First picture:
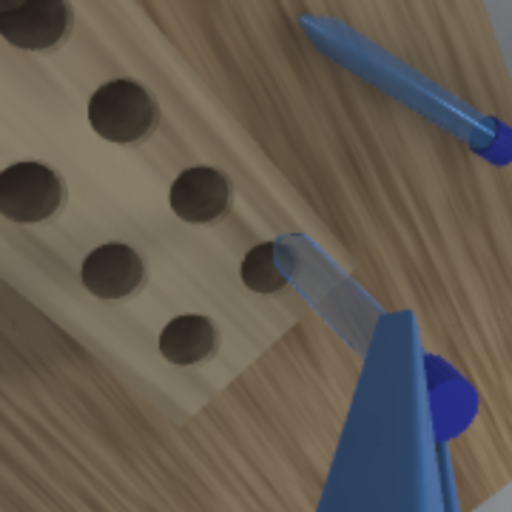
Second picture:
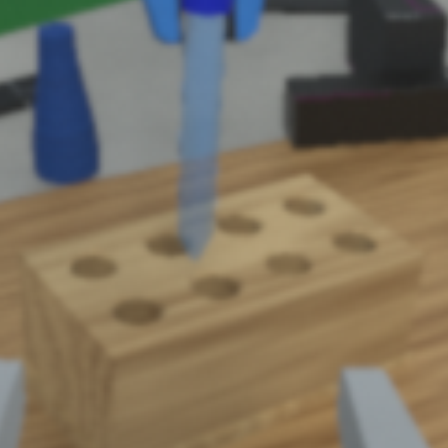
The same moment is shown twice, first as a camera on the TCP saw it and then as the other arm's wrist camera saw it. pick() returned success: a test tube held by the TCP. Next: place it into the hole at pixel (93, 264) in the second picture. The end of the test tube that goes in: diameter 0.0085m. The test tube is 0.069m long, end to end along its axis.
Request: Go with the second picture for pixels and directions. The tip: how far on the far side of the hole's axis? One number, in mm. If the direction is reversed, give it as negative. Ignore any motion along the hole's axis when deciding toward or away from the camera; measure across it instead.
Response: -18
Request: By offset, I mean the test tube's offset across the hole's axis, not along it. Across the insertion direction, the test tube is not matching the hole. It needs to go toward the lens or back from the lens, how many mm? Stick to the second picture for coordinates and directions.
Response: Back from the lens, 18 mm.
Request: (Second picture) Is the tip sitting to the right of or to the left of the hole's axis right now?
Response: right
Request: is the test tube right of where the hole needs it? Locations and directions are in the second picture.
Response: yes
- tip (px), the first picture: [280, 239]
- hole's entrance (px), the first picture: [188, 342]
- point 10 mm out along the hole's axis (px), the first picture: [203, 363]
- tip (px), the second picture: [194, 258]
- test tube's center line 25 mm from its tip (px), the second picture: [198, 160]
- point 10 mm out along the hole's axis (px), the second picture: [93, 230]
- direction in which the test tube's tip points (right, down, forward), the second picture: [-0.03, 0.85, 0.53]
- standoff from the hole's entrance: 14 mm
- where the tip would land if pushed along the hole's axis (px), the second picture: [191, 307]
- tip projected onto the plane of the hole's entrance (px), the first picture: [255, 214]
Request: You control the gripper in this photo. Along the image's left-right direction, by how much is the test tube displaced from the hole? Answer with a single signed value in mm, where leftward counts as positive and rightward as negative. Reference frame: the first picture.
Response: -17 mm
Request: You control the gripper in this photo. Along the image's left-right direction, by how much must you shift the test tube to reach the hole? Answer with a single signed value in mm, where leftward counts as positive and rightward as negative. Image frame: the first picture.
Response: +17 mm
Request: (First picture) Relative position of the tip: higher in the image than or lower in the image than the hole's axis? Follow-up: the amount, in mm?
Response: 24 mm higher
